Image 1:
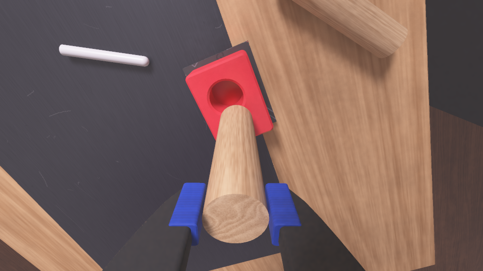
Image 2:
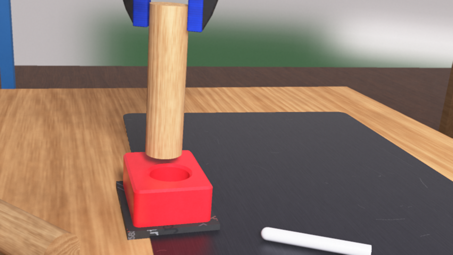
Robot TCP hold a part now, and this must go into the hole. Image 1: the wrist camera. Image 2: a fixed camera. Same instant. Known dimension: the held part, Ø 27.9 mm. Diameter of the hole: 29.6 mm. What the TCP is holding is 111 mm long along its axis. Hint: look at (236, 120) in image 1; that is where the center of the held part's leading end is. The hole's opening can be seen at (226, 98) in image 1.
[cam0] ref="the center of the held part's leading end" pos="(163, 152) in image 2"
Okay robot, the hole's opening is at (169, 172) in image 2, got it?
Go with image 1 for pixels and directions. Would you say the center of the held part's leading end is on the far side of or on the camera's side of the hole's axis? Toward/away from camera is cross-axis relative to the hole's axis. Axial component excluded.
Far side

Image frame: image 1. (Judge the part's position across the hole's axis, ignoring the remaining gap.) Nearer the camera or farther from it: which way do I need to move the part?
Nearer the camera.

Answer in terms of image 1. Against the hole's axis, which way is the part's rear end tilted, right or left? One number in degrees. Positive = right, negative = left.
0

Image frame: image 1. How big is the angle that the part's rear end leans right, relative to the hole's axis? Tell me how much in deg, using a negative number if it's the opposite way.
0
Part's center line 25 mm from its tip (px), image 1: (236, 132)
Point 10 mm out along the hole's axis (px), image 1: (226, 101)
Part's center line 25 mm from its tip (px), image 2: (164, 121)
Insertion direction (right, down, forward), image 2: [-0.07, 0.95, 0.31]
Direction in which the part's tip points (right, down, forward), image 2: [-0.08, 0.95, 0.31]
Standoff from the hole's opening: 0.8 cm
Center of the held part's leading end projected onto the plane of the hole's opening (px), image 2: (163, 162)
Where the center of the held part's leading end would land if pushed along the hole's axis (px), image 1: (236, 117)

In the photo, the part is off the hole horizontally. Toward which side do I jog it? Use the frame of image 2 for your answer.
The right side

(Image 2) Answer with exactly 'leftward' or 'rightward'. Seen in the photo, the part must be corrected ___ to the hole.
rightward

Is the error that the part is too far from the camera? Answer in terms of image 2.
Yes

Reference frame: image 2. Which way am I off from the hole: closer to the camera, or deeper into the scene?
Deeper into the scene.
